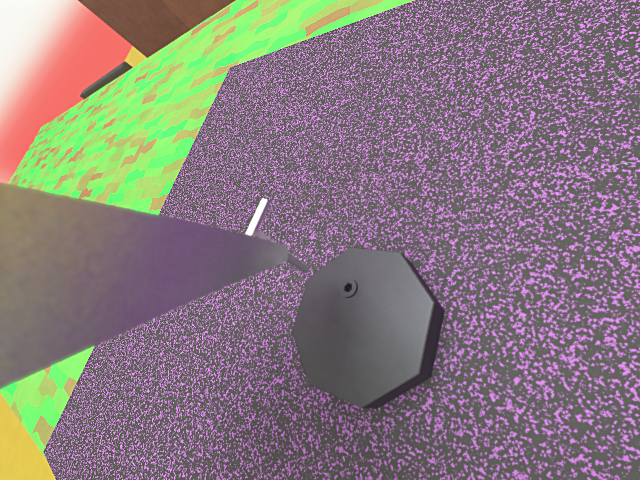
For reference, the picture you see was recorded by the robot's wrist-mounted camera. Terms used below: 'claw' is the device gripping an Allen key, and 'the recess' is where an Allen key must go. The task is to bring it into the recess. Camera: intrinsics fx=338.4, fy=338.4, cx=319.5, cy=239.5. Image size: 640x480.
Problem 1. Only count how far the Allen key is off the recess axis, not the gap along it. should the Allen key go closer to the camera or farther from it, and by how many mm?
closer to the camera, 11 mm
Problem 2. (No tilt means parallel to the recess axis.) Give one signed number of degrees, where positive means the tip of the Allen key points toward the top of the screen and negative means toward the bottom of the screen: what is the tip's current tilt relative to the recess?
-4.6
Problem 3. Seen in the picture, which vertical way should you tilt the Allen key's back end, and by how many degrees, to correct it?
Down, 4.6°
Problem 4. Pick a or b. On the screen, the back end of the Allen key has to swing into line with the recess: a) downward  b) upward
a
